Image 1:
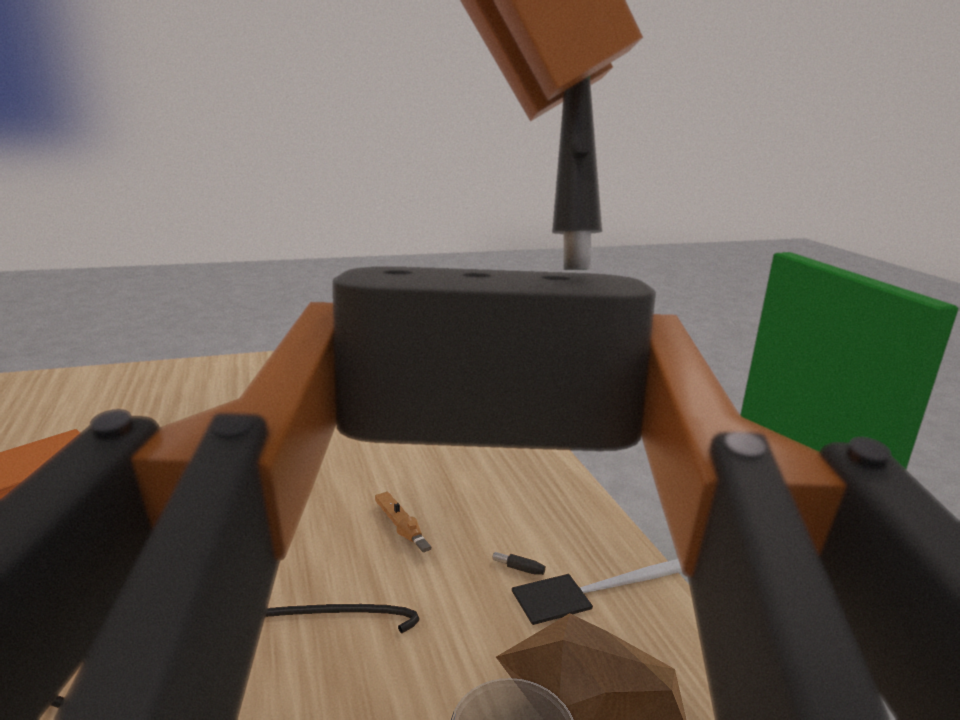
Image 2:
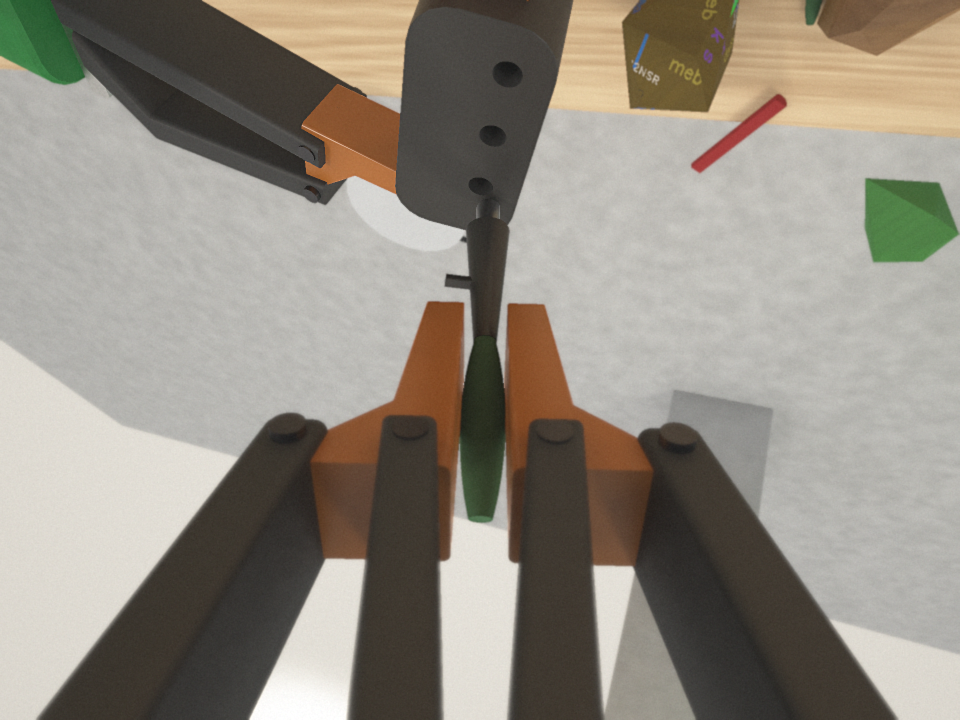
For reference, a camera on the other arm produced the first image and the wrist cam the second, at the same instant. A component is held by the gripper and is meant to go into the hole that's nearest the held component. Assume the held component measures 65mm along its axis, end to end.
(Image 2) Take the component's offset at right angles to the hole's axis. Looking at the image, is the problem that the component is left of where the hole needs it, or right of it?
It's right of it.
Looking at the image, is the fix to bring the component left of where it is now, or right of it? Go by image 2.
The fix is to bring it left.
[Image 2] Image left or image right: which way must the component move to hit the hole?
Image left
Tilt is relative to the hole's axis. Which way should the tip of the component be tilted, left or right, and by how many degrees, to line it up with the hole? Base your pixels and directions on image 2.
Right, 9 degrees
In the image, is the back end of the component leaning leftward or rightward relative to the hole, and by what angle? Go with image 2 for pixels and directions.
Rightward, 9°
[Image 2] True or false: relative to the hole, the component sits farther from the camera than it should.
True
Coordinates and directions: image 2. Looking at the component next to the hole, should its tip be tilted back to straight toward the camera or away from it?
Its tip should be tilted back toward the camera.
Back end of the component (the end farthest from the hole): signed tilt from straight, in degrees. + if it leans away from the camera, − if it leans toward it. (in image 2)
-3°
